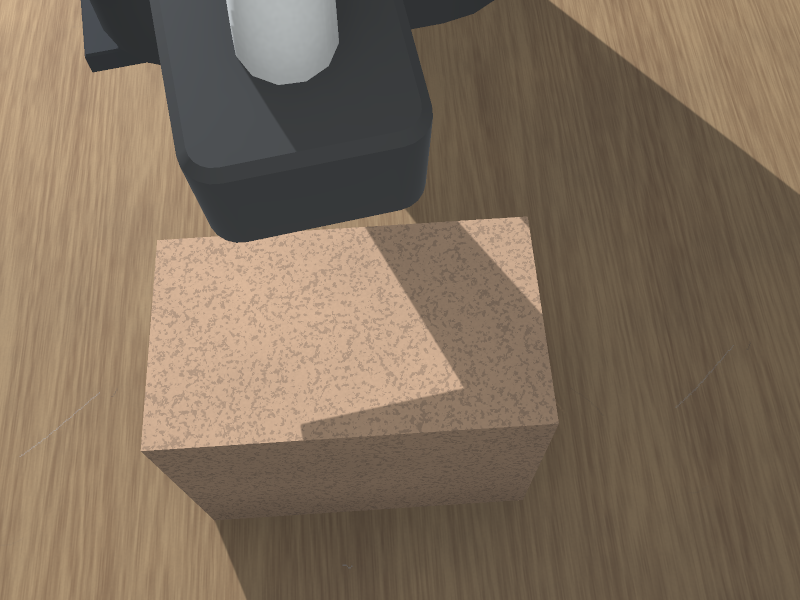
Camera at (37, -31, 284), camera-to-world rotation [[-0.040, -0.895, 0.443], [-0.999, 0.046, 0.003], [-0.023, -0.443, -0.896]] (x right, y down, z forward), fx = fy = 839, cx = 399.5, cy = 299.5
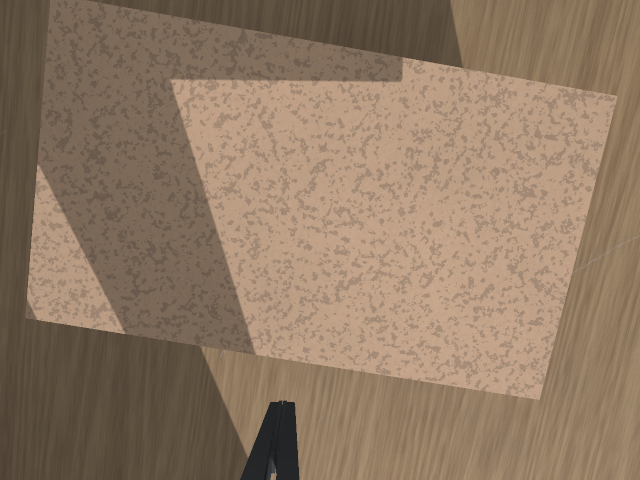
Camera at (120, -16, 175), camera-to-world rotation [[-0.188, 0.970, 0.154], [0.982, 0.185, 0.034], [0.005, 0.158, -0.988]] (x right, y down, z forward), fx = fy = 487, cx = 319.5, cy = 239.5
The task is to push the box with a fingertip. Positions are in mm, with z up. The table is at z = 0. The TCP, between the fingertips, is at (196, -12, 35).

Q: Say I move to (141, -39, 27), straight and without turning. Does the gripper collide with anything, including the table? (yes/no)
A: yes

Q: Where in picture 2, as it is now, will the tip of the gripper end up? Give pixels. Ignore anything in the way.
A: (229, 216)
